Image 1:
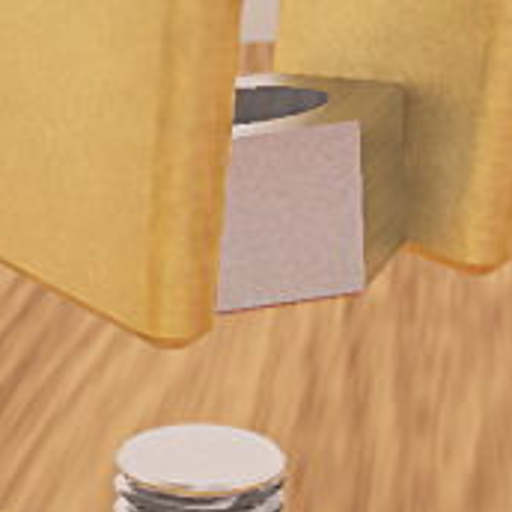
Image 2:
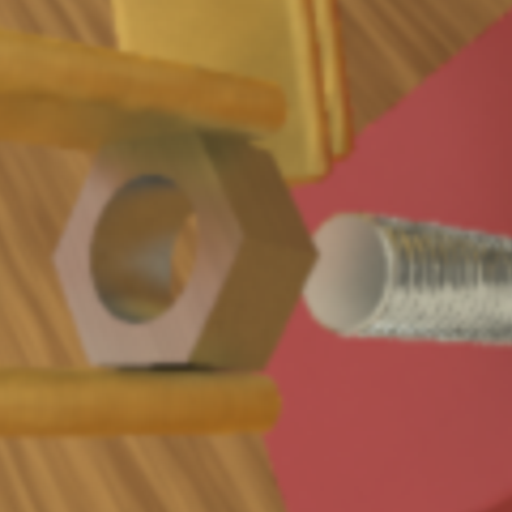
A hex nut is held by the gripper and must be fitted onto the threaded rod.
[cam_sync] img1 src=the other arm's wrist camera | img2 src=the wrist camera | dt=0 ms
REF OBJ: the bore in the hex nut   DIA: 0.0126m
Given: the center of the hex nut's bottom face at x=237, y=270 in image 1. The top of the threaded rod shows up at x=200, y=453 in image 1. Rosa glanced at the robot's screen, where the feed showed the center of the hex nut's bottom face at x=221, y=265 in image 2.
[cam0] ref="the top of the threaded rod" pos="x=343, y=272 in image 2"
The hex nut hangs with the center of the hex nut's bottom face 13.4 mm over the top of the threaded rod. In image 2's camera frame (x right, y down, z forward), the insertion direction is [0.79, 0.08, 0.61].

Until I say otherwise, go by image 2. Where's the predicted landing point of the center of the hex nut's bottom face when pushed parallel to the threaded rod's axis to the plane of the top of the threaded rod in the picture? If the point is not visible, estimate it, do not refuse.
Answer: x=321, y=275

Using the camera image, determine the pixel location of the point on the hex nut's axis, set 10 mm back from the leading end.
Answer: x=143, y=249

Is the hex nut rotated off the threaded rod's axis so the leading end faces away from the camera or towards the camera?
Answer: away

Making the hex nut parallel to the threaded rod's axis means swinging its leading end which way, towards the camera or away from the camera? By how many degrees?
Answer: towards, 5°

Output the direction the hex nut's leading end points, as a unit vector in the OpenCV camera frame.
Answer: [0.73, 0.14, 0.67]

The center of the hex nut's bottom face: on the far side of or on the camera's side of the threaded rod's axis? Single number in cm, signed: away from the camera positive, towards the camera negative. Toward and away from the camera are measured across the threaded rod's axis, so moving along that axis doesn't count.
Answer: 0.3

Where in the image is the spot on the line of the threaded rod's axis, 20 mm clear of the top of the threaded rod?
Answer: x=188, y=255

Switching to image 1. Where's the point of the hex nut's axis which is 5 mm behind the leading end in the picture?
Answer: x=232, y=191

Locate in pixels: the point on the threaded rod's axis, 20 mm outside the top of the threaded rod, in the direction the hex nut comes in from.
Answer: x=209, y=158

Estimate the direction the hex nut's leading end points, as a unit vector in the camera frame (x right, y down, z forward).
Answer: [0.11, 0.88, 0.46]

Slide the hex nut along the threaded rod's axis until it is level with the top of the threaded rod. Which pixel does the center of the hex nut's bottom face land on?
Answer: x=229, y=465
